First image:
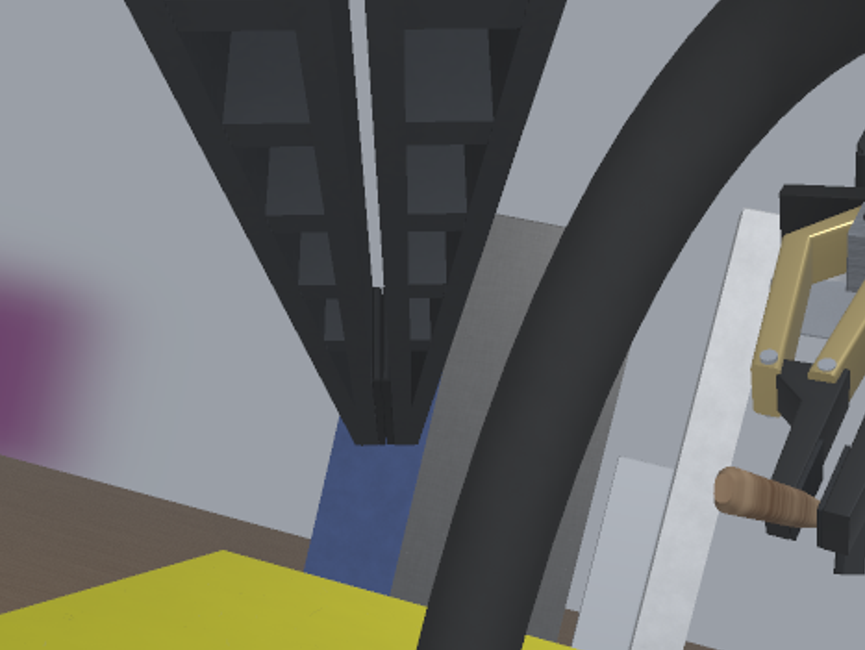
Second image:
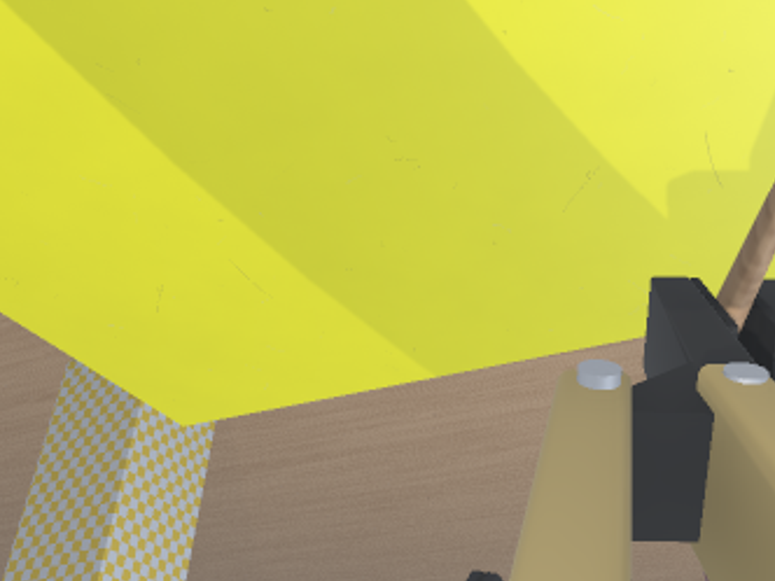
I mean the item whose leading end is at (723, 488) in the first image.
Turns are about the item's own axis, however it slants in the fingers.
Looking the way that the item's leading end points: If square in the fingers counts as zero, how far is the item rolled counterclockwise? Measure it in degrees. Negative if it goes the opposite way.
-9.4

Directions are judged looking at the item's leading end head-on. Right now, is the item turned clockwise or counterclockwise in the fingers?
Counterclockwise

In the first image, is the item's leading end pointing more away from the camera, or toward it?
Toward

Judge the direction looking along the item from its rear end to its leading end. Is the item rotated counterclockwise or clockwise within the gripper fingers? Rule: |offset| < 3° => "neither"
Clockwise

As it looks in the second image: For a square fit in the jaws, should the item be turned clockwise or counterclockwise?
Counterclockwise
